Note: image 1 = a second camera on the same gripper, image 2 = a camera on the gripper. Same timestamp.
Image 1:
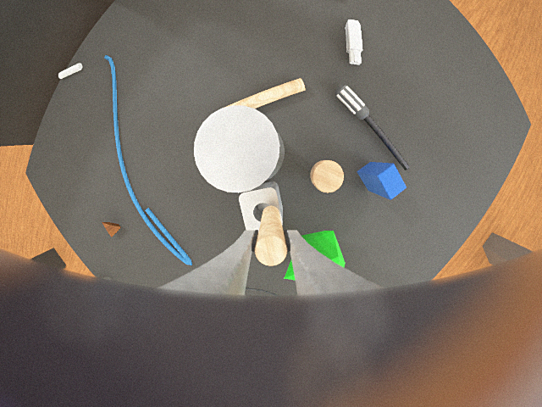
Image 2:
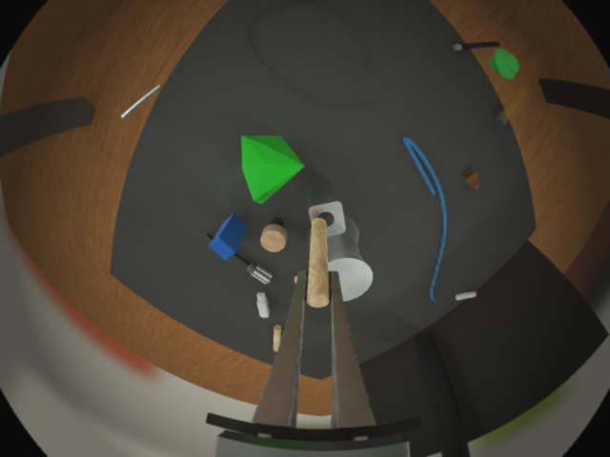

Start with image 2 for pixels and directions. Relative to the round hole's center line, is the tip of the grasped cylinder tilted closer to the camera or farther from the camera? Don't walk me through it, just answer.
closer
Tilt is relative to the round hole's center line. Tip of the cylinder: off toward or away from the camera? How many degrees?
Toward, 3°
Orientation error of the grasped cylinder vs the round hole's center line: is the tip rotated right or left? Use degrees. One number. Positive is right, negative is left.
4
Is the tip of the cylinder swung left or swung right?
It's swung right.
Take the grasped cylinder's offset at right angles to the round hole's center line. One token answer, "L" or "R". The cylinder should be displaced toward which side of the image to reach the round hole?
R
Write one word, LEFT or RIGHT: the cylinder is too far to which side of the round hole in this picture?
LEFT
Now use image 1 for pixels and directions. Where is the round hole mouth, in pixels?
(263, 212)
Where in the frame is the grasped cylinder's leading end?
(270, 214)
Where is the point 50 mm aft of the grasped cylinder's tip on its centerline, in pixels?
(270, 229)
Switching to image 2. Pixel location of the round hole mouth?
(325, 219)
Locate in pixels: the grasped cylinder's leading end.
(318, 224)
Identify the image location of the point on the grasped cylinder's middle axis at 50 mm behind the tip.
(318, 259)
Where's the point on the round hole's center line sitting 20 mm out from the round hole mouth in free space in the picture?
(327, 229)
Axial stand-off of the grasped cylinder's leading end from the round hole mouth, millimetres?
7.6 mm
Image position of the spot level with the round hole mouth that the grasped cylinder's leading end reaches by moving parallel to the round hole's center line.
(318, 220)
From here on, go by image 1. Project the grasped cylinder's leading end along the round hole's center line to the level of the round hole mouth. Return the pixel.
(271, 211)
